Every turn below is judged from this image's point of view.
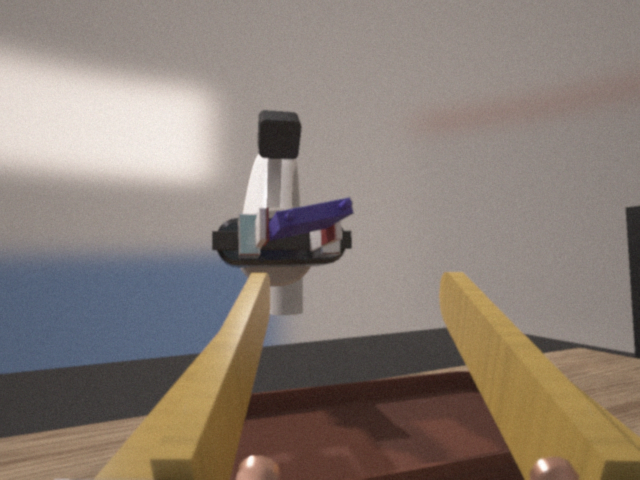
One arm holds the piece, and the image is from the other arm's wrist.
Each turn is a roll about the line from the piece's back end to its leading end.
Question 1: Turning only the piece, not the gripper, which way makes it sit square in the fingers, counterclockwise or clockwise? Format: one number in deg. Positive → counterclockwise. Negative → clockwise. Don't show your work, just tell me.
-12

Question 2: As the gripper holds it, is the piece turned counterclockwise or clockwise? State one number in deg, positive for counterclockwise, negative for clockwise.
12
